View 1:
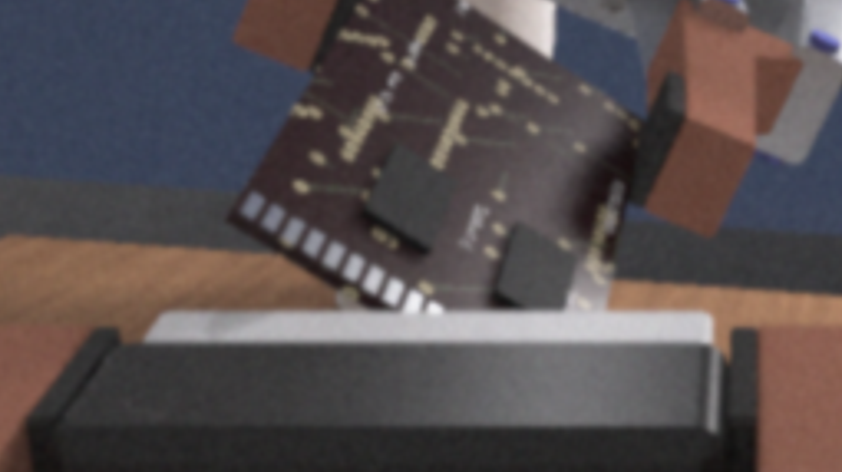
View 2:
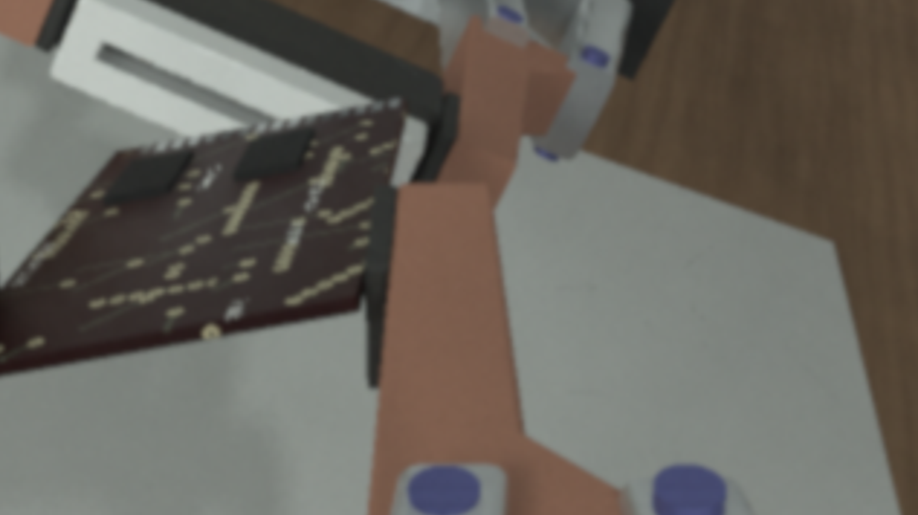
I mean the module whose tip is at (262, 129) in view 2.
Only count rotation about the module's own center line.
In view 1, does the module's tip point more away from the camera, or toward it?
toward
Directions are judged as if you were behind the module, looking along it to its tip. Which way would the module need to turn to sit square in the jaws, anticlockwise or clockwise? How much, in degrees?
clockwise, 11 degrees
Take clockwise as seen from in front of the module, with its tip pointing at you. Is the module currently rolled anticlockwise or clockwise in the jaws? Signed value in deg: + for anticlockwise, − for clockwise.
-11
